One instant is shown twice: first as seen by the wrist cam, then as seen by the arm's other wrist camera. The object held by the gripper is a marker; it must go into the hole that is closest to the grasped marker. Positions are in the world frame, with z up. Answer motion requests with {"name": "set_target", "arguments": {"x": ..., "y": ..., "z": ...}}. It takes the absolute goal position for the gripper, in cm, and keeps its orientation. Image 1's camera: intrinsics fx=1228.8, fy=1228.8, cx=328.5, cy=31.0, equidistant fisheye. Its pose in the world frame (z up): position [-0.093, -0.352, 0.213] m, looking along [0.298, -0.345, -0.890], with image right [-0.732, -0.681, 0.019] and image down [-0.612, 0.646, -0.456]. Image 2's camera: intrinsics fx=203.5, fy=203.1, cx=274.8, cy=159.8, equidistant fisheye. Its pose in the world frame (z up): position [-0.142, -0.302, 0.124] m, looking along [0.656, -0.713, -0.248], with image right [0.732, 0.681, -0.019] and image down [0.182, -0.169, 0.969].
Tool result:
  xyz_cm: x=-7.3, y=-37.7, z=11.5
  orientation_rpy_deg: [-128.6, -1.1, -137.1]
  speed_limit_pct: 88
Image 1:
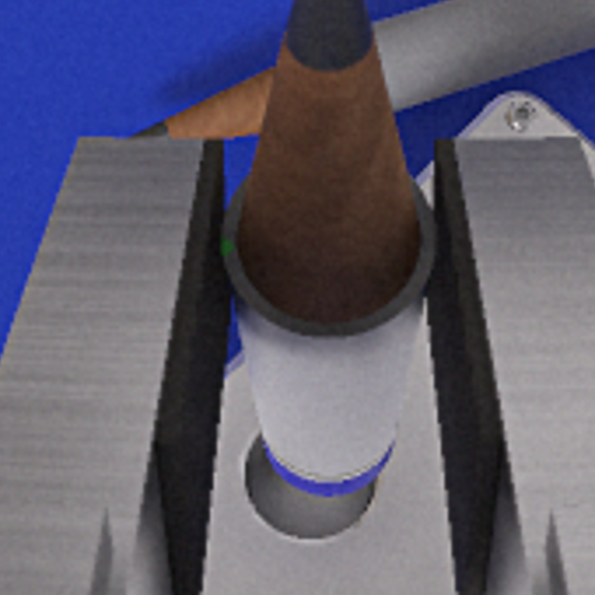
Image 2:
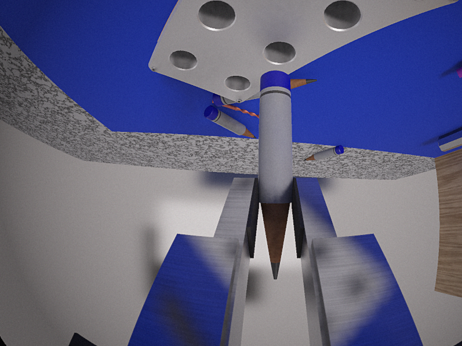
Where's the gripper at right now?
x=-7.3, y=-37.7, z=11.5
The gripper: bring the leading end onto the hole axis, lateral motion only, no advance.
{"name": "set_target", "arguments": {"x": -7.4, "y": -37.3, "z": 11.5}}
